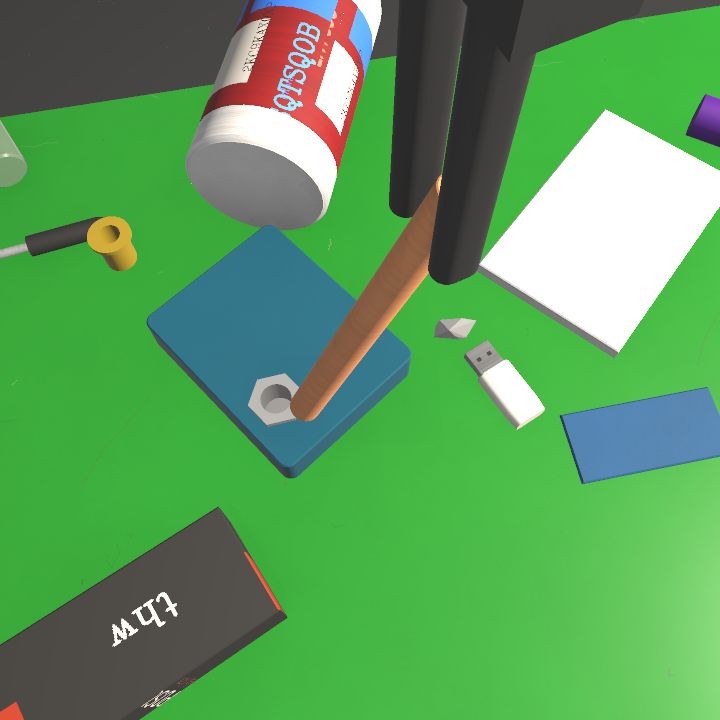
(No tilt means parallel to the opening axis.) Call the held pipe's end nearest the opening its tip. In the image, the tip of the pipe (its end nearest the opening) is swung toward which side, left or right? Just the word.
left
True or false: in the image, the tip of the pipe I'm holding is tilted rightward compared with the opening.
False
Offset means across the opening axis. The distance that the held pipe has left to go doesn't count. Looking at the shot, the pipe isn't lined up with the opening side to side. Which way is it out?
Right
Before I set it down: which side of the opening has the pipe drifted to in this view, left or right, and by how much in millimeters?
Right, 10.0 millimeters
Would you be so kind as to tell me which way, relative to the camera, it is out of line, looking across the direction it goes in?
Toward the camera
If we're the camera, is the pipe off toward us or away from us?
toward us
